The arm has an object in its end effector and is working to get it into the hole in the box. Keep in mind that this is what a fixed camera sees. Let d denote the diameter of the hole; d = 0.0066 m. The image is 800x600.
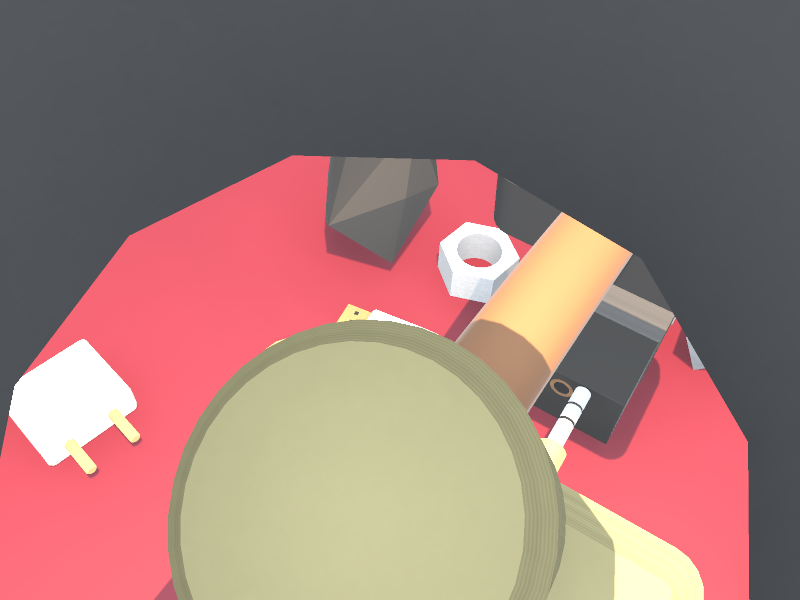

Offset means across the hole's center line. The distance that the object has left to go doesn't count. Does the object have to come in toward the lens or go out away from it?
out
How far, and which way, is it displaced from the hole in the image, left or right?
7.9 mm right
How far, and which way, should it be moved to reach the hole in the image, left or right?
7.9 mm left
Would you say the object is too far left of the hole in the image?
No
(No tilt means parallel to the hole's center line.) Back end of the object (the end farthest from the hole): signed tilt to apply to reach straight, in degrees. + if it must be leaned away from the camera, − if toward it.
3°
